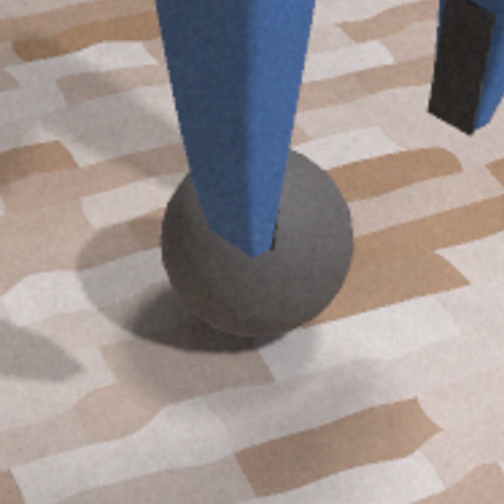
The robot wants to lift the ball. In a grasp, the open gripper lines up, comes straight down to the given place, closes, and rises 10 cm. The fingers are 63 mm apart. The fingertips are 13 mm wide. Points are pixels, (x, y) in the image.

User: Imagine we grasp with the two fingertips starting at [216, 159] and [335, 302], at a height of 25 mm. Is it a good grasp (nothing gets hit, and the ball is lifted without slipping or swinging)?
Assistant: Yes.
